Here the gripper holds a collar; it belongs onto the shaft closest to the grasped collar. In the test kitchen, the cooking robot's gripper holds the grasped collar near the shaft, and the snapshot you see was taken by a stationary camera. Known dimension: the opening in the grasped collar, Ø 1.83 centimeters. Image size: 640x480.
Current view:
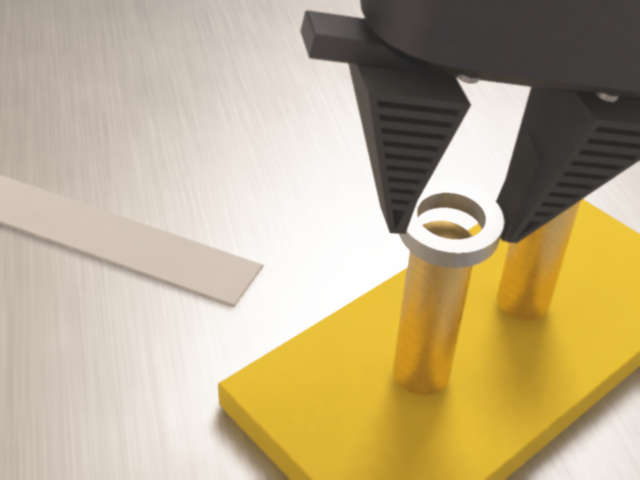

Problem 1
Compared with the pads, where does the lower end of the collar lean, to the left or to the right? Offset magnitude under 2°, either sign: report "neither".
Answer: right

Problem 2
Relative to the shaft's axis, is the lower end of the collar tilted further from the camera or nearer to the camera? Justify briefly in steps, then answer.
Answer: Lower end at (448, 231)
10 mm back along its center line: (453, 204)
If it were straight, that would be at (453, 202)
The difference has a component of 1.0 px nearer to the camera
At about 2.45 px/mm, that's 1.0 / 2.45 = 0.4 mm
Its top leans asin(0.4 / 10) = 2° that way, so its lower end points further from the camera
So: further

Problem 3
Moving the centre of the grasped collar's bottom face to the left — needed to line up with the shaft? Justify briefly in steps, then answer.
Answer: Lower end at (448, 231), shaft at (444, 237)
Gap along the axis ≈ 4.1 mm
Pushed straight on, it lands at (446, 243)
Its miss has a component of 2.9 px to the right
Scale that way ≈ 3.75 px/mm
Offset = 2.9 / 3.75 = 0.8 mm
So: yes

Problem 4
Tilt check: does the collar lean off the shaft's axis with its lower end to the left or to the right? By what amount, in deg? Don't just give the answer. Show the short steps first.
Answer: Lower end at (448, 231)
10 mm back along its center line: (453, 204)
If it were straight, that would be at (453, 202)
The difference has a component of 0.5 px to the right
At about 3.92 px/mm, that's 0.5 / 3.92 = 0.1 mm
Its top leans asin(0.1 / 10) = 1° that way, so its lower end points to the left
So: left, 1°

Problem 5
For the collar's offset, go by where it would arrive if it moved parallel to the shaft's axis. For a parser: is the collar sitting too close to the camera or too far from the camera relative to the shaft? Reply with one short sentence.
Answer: It is too close to the camera.

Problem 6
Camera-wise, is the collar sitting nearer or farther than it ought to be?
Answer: nearer

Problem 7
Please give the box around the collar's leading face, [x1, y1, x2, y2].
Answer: [397, 197, 499, 268]

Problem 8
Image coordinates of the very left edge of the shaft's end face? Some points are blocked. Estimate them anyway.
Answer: (417, 233)

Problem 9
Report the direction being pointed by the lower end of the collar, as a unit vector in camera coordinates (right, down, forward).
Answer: [-0.04, 0.71, 0.70]

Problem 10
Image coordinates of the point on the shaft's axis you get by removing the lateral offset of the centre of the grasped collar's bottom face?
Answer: (446, 226)
